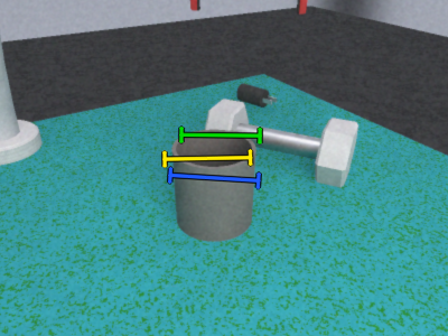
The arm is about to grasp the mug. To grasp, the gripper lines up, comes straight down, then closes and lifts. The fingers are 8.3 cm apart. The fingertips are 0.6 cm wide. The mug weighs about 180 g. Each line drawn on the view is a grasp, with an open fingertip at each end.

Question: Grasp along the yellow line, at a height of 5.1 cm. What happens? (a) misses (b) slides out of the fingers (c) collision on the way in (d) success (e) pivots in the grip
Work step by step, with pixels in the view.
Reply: Open fingertips: (164, 159) and (250, 157)
Way in: clear.
The fingers overlap it by 2.6 cm from their tips.
Width at the pads: 5.1 cm
Once gripped, the pads press on it head-on.
Weight: about 180 g
Center of mass: (216, 185), 2.1 cm horizontally from the middle of where it's gripped
The pads can hold that.
Answer: d
